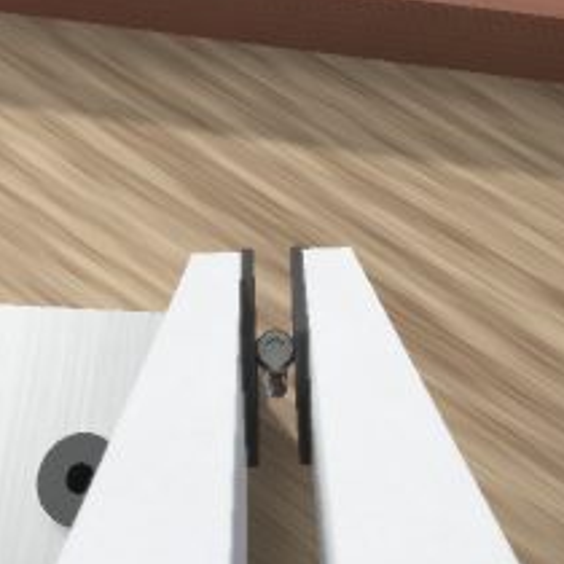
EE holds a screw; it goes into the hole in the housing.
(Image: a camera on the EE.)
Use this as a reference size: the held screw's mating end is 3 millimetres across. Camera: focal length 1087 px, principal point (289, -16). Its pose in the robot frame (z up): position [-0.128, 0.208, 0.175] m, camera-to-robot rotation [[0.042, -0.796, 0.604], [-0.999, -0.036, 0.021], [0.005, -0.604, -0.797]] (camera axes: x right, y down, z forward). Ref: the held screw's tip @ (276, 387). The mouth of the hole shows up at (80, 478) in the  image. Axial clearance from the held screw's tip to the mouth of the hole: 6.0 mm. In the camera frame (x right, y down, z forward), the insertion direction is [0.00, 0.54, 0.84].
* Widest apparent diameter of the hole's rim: 33 px
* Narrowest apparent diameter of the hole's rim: 29 px
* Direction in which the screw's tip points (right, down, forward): [0.00, 0.54, 0.84]
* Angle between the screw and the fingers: 50°
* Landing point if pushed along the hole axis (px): (277, 397)
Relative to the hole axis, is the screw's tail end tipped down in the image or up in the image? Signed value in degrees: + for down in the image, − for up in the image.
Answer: 0
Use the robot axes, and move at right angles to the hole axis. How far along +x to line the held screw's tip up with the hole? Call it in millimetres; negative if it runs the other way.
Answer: -11.3
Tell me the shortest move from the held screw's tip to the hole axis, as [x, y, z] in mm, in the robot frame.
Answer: [-11.3, 25.6, -0.9]
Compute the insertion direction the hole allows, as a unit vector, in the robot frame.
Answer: [0.07, 0.00, -1.00]
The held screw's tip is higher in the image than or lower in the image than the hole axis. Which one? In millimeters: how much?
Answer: Higher, 10.3 mm
